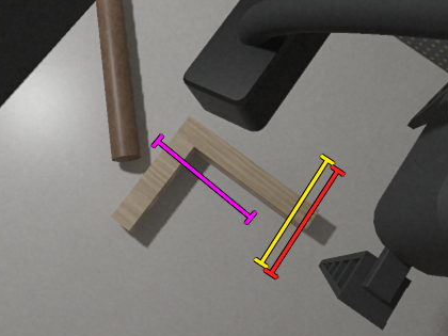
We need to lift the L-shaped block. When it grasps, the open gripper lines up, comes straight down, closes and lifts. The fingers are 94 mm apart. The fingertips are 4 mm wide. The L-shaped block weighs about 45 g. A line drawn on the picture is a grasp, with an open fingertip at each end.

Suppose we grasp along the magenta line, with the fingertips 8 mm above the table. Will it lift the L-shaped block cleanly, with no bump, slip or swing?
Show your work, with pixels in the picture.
Open fingertips: [157, 141] and [250, 217]
Way in: clear.
The fingers overlap it by 14 mm from their tips.
Width at the pads: 17 mm
Once gripped, the pads press on it head-on.
Weight: about 45 g
Center of mass: [209, 177], 31 mm horizontally from the middle of where it's gripped
The pads can hold that.
Answer: Yes
